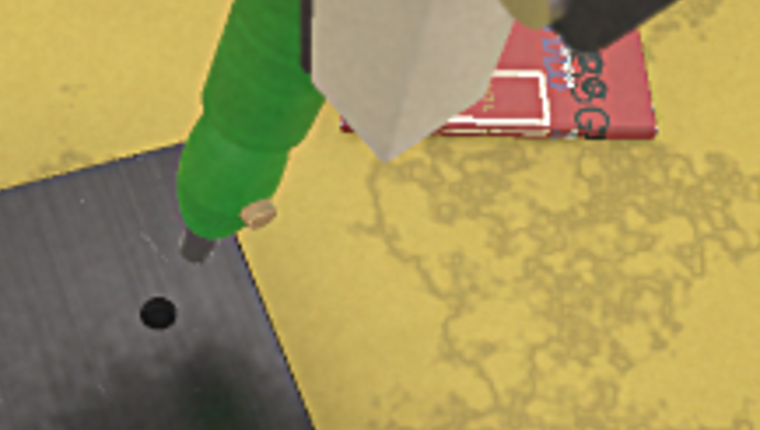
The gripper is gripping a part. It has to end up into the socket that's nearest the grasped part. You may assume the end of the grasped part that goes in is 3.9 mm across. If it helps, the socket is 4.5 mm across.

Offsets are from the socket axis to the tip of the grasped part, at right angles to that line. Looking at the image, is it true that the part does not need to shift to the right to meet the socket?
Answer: Yes

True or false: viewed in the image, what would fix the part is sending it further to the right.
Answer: False

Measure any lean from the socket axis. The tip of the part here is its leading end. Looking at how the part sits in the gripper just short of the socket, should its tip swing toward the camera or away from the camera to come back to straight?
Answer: Its tip should swing 4° away from the camera.

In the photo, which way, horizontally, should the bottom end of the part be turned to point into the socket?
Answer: Right

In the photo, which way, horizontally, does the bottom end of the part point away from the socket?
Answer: Left

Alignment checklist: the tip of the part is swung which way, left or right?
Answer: left
